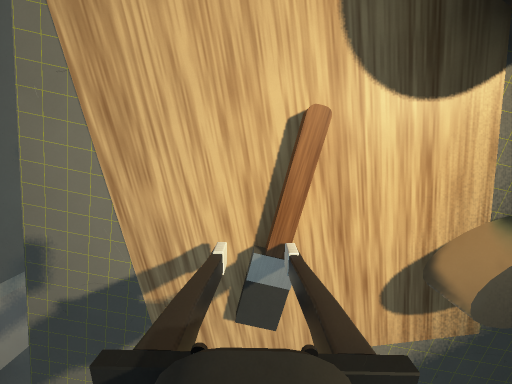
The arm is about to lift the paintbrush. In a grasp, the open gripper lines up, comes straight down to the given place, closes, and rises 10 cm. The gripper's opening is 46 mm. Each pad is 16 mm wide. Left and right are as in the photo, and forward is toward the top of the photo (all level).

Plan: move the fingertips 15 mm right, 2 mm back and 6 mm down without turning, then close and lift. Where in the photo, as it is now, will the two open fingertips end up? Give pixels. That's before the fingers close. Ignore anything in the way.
(246, 250) and (301, 251)

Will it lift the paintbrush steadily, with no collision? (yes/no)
yes

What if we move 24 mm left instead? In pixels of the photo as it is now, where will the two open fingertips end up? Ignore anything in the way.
(197, 252) and (254, 253)

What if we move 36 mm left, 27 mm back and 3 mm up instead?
(183, 284) and (239, 285)

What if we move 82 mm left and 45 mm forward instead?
(117, 198) and (177, 199)

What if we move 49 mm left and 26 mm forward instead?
(162, 221) and (221, 222)

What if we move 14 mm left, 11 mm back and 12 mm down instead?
(213, 256) and (265, 257)
